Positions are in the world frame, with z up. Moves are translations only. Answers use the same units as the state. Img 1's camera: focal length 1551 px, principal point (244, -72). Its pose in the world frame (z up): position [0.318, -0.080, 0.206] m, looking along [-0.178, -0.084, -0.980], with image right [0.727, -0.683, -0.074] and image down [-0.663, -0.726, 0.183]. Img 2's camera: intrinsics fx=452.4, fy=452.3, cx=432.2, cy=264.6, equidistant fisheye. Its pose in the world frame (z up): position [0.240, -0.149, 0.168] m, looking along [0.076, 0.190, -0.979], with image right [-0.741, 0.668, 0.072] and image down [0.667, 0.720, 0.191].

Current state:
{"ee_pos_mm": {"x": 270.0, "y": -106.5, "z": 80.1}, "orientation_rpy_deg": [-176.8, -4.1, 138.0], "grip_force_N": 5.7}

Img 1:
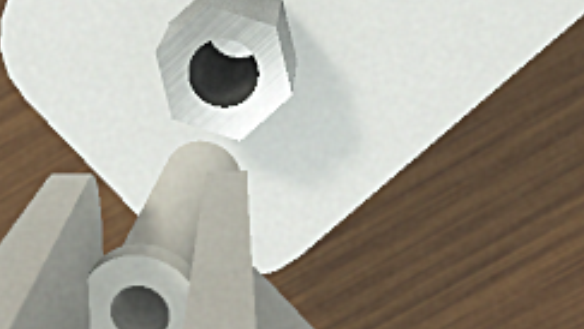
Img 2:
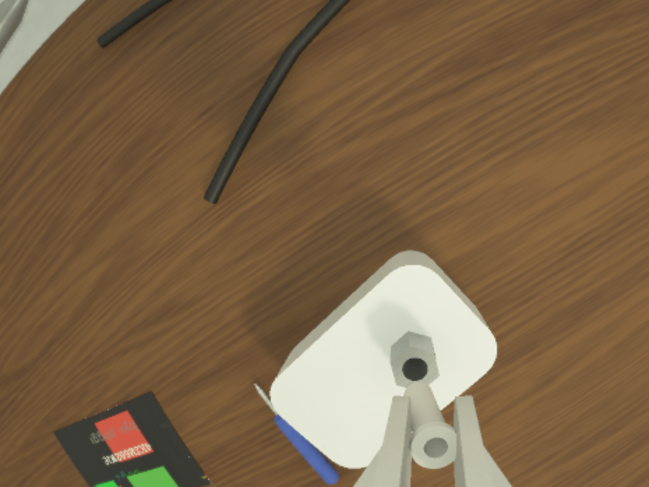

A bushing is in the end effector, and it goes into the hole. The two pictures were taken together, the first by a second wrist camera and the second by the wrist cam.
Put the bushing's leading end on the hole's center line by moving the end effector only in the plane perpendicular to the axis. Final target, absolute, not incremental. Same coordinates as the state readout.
{"x": 272.3, "y": -103.9, "z": 80.1}
